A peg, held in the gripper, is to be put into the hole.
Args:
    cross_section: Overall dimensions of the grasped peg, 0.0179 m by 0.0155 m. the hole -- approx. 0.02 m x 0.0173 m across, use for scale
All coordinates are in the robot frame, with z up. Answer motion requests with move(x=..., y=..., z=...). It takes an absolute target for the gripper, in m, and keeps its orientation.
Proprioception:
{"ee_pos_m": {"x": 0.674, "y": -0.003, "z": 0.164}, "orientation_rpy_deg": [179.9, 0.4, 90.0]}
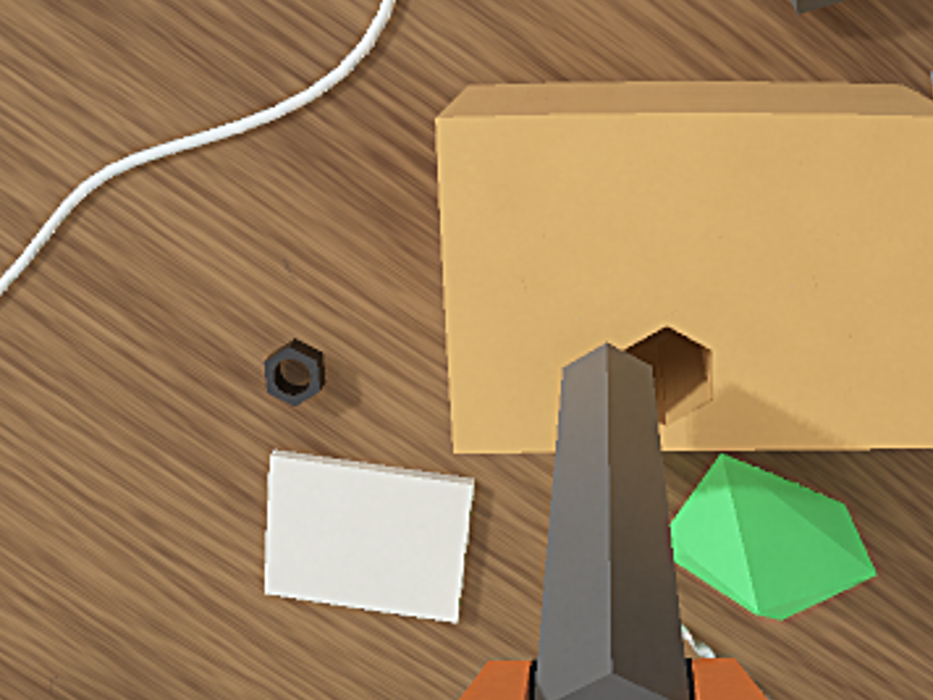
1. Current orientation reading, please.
[179.9, 0.4, 90.0]
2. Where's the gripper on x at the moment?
0.674
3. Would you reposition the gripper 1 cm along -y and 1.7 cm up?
move(x=0.674, y=-0.013, z=0.181)
